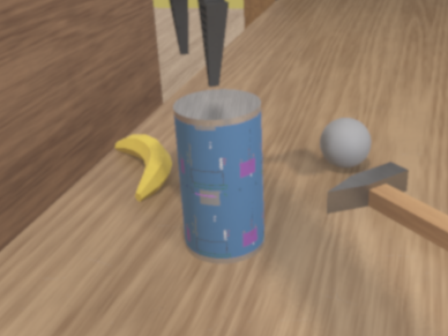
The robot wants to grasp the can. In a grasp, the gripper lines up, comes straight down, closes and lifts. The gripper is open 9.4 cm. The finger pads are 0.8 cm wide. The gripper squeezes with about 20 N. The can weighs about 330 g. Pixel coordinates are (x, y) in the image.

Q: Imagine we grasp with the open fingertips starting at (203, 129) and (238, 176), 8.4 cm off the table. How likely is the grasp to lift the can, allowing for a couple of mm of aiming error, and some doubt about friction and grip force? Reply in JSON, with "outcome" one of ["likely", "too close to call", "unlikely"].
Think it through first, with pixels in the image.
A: Way in: clear.
The fingers overlap it by 3.8 cm from their tips.
Width at the pads: 6.6 cm
Once gripped, the pads press on it head-on.
Weight: about 330 g
Center of mass: (221, 175), 0.1 cm horizontally from the middle of where it's gripped
The pads can hold that.
Answer: {"outcome": "likely"}
